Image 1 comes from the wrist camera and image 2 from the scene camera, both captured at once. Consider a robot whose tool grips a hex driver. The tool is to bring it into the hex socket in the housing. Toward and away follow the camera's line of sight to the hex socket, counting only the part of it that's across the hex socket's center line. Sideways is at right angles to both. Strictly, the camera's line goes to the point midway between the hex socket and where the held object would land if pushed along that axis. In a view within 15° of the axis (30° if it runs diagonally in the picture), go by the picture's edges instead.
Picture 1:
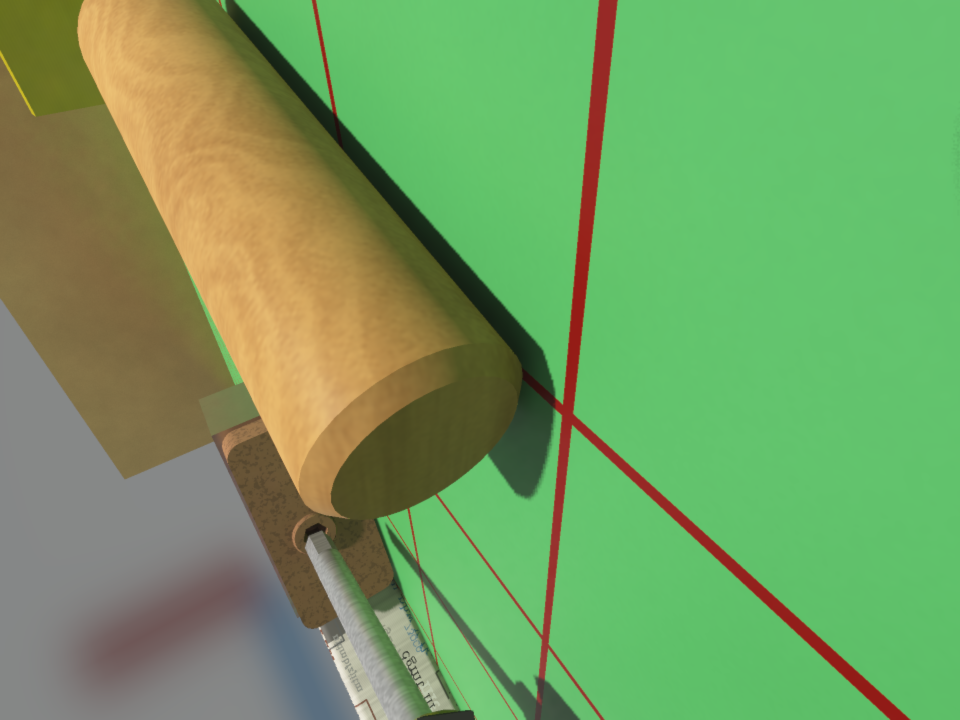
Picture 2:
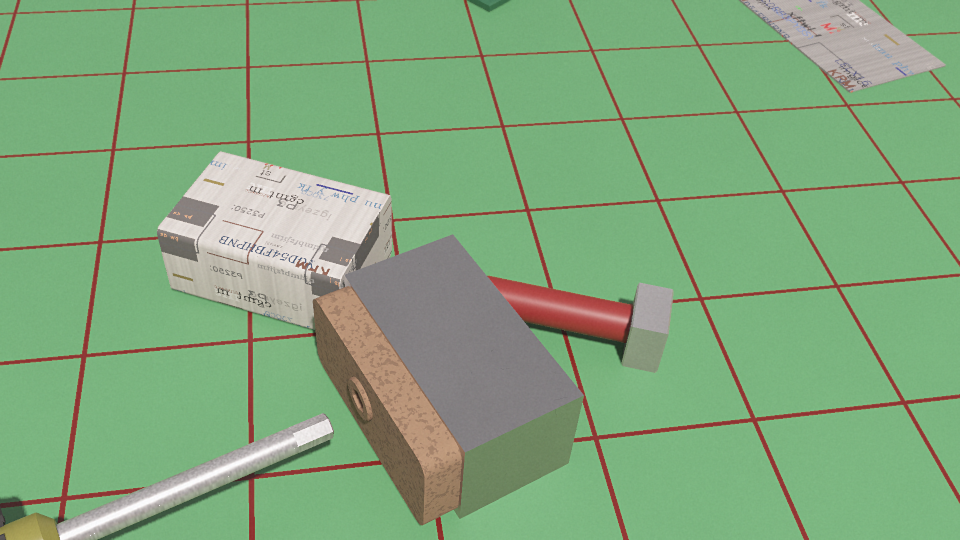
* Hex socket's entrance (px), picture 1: [315, 534]
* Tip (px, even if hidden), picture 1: [317, 541]
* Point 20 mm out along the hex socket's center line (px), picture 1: [336, 571]
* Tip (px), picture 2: [329, 425]
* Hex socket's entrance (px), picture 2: [357, 400]
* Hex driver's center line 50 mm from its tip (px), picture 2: [137, 506]
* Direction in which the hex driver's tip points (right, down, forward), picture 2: [0.86, -0.33, 0.40]
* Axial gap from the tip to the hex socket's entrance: 10.1 mm
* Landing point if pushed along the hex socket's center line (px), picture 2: [364, 409]
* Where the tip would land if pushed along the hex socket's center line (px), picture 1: [307, 524]
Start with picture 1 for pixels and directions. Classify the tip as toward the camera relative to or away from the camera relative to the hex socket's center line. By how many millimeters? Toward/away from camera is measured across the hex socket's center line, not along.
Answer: Toward, 4.3 mm
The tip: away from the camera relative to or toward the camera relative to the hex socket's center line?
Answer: Toward
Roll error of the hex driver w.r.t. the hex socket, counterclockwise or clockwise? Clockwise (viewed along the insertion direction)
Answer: Clockwise
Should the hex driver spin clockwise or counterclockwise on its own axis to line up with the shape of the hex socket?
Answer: Counterclockwise
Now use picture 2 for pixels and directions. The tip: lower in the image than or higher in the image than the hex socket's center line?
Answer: Lower
